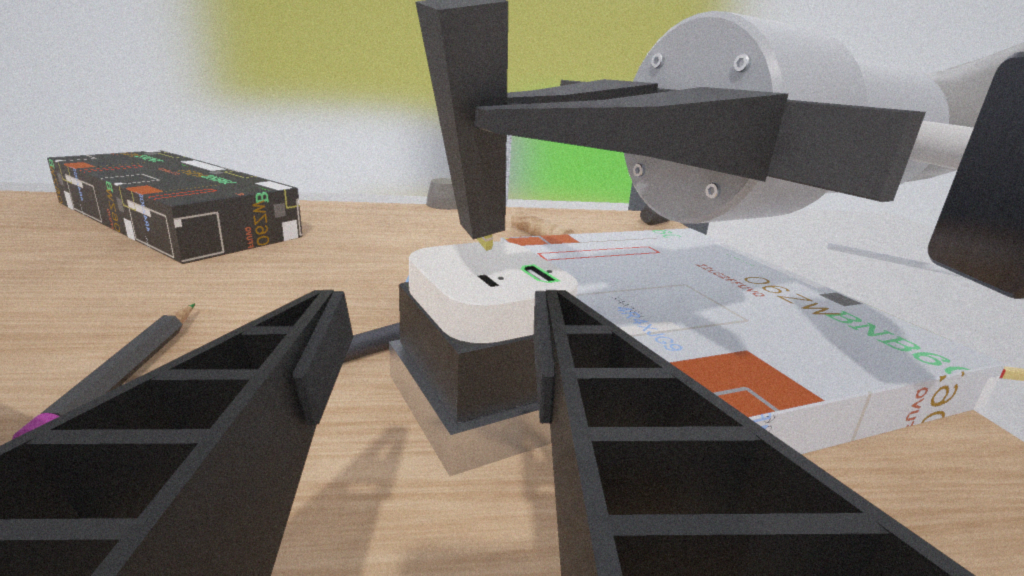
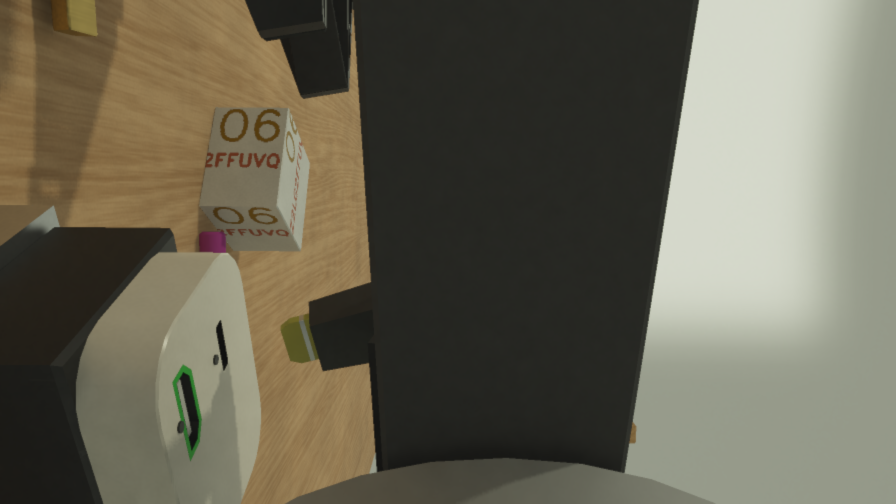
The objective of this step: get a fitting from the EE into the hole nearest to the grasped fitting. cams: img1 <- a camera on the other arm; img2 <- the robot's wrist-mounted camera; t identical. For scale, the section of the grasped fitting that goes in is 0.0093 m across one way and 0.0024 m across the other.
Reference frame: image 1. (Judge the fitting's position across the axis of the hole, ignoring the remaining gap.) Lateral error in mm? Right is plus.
-2 mm
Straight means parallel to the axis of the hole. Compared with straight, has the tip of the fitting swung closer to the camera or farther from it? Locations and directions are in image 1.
farther
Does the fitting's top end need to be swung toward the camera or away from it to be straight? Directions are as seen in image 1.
The top end needs to be swung away from the camera.
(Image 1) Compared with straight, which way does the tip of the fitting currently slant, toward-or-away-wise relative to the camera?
Away from the camera
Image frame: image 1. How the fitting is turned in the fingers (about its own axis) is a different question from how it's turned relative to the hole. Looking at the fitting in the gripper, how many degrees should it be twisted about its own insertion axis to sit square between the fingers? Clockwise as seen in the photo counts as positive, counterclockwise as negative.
-4°
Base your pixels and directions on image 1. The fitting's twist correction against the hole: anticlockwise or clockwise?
The twist correction is anticlockwise.
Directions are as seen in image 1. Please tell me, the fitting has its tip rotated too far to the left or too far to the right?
Too far to the right.
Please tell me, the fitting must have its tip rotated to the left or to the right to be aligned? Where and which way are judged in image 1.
To the left.
